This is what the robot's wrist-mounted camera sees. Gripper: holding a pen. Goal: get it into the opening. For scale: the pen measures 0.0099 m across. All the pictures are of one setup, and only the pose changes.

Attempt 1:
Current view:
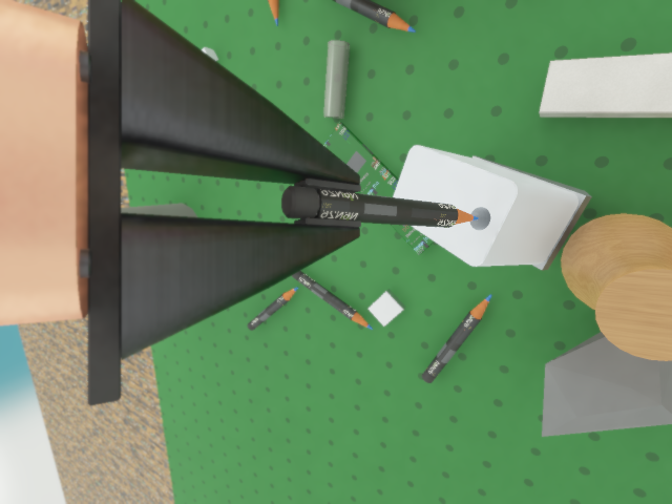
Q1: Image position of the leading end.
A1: (477, 218)

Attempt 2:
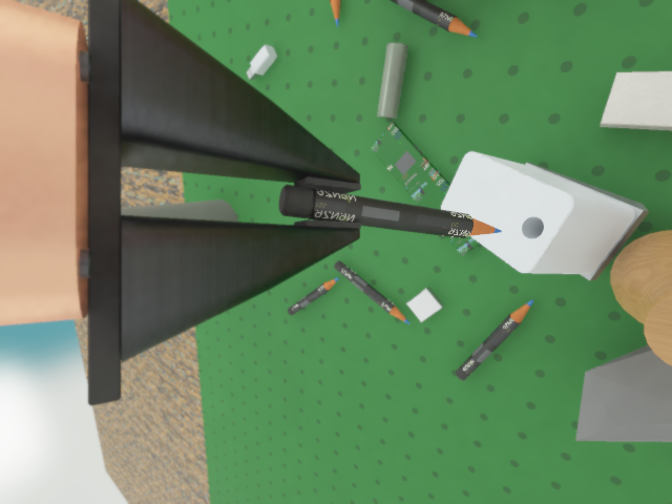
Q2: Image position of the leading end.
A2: (500, 231)

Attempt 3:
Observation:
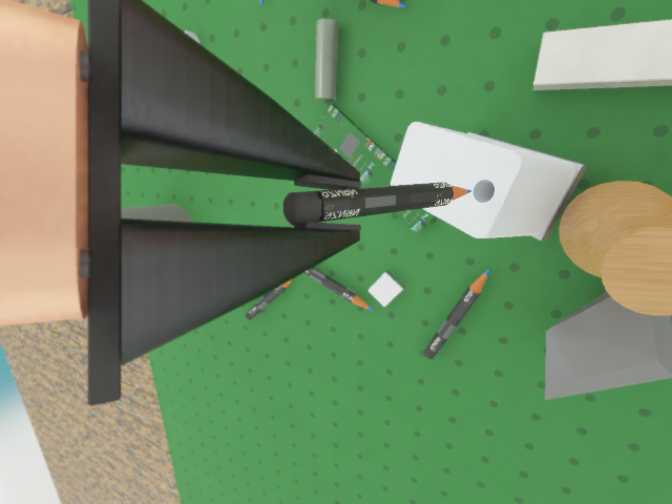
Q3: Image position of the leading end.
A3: (470, 191)

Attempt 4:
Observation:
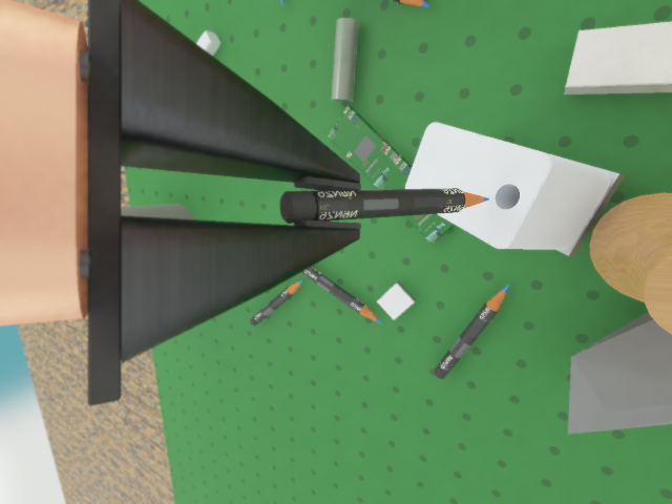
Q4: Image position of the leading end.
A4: (488, 199)

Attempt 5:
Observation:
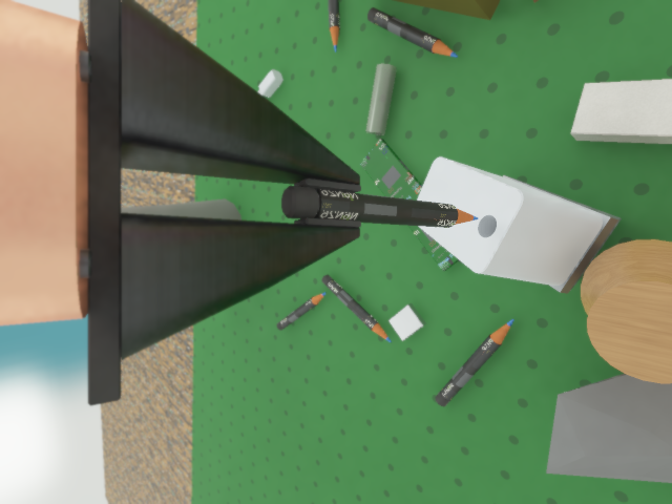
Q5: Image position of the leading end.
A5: (477, 218)

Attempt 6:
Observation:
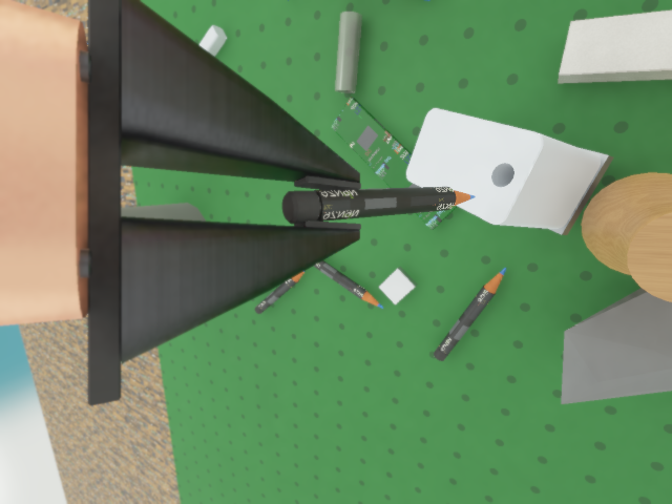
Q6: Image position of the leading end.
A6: (474, 196)

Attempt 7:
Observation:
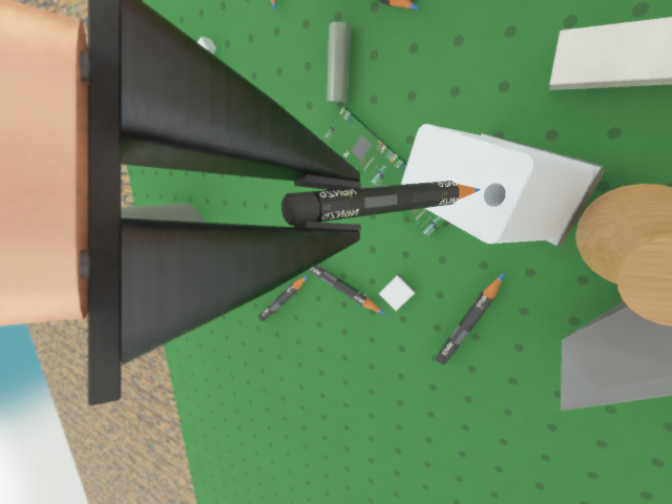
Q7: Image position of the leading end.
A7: (479, 189)

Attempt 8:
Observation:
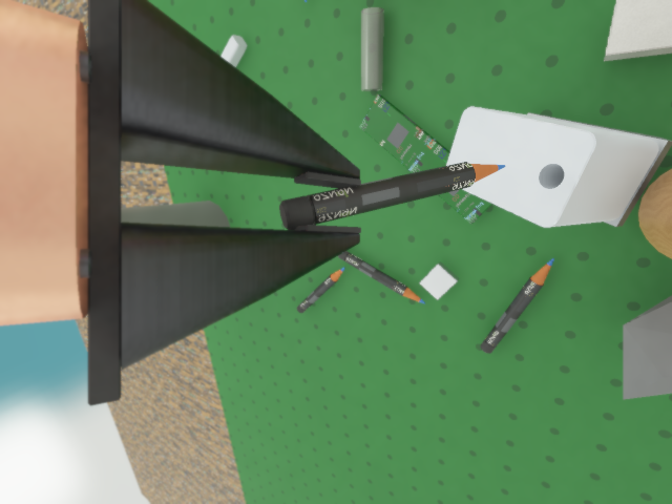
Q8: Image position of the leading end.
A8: (504, 166)
